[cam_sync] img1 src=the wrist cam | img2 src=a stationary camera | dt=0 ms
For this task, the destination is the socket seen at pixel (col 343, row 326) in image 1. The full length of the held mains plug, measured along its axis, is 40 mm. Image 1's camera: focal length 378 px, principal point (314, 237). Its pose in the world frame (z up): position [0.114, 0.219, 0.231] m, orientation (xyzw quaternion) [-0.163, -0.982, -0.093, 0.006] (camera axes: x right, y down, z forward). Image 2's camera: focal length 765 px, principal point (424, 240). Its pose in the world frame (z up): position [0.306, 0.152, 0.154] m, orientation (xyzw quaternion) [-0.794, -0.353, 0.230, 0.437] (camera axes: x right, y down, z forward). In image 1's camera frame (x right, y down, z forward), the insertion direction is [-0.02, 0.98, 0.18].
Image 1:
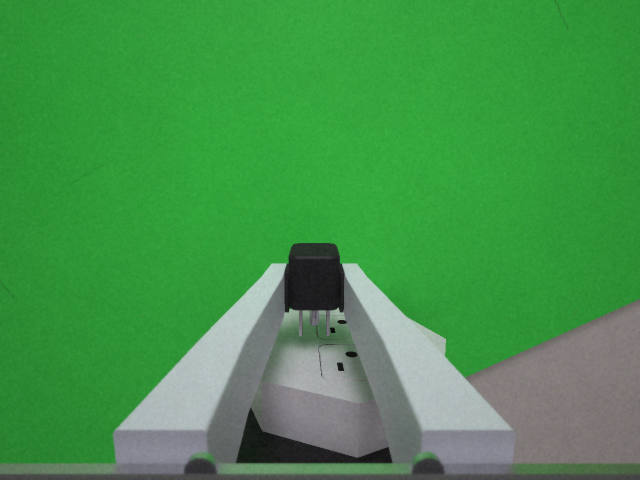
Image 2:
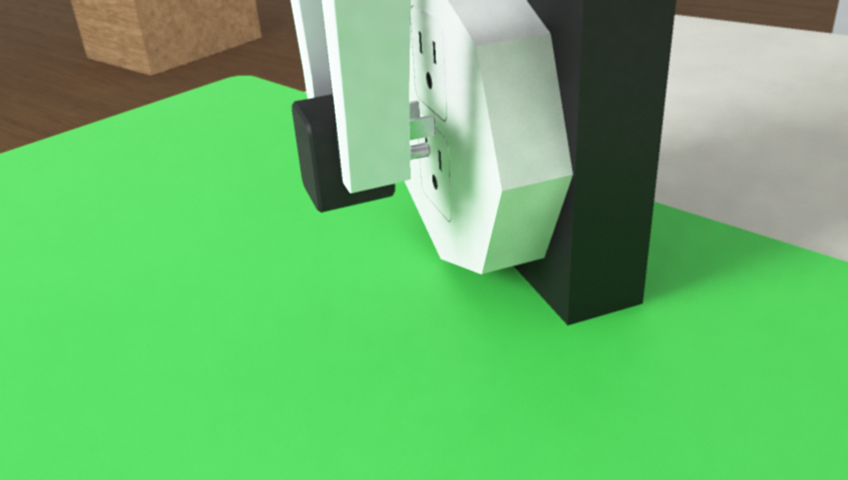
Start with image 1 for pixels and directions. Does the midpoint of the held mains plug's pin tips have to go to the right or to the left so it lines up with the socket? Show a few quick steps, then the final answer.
Tip at (314, 329), socket at (343, 326)
Gap along the axis ≈ 7.7 mm
Pushed straight in, it lands at (314, 344)
Its miss has a component of 29.0 px to the left
Scale that way ≈ 1.93 px/mm
Offset = 29.0 / 1.93 = 15.0 mm
So: Right

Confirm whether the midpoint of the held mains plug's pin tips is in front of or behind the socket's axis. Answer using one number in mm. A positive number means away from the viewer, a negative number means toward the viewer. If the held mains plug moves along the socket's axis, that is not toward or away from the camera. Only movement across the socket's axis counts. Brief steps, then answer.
Image 1: tip at (314, 329), socket at (343, 326)
Image 2: tip at (427, 132), socket at (433, 167)
Let g be the gap along the axis, d the offset away from image 1's camera, and s the offset to the right in image 1
s ≈ -15.0 mm
In image 1 it looks -2.2 mm out along the axis: 0.92 g + 0.4 d + 0.02 s = -2.2
In image 2 it looks -11.1 mm across the axis (down is positive): 0.85 d - 0.53 s = -11.1
Solving: g = 7.7 mm, d = -22.4 mm
So: -22.4

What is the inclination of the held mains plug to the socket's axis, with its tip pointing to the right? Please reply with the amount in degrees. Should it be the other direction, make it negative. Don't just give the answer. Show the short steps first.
Tip at (314, 329)
30 mm back along its center line: (314, 269)
If it were straight, that would be at (315, 269)
The difference has a component of 1.0 px to the left
At about 2.12 px/mm, that's 1.0 / 2.12 = 0.5 mm
Its tail end leans asin(0.5 / 30) = 1° that way, so its tip points to the right
So: 1

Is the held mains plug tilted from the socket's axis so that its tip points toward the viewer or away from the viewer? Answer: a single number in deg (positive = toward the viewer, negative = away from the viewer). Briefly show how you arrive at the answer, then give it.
If it were straight, the held mains plug would be seen about 66° from end-on
It's seen about 66° from end-on
Its tail end leans 66 - 66 = 0°
So: 0
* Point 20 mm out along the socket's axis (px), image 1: (344, 291)
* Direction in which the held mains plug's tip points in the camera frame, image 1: [0.00, 0.98, 0.18]
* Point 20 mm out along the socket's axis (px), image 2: (379, 178)
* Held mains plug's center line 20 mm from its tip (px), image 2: (367, 144)
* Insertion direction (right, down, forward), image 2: [0.93, -0.23, 0.28]
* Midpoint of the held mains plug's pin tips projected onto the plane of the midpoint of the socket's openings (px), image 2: (449, 127)

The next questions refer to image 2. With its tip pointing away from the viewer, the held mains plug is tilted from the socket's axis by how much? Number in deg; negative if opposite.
1
